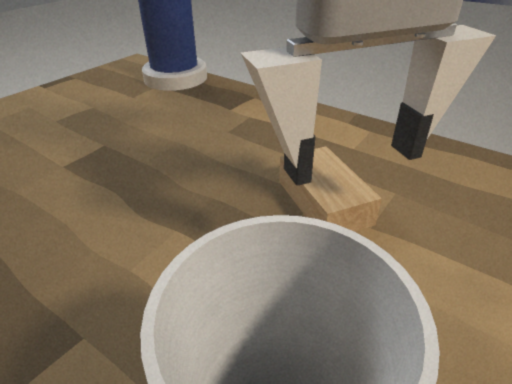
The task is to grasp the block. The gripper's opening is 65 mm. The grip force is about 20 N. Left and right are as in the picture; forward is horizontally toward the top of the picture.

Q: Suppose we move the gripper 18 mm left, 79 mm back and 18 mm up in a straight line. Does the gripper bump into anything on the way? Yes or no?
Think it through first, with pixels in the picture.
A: Path of the gripper's tip: (353, 163) to (356, 231)
Height above the table: 73 mm to 91 mm
After 64 mm, a finger hits the cup at (268, 216).
Answer: Yes
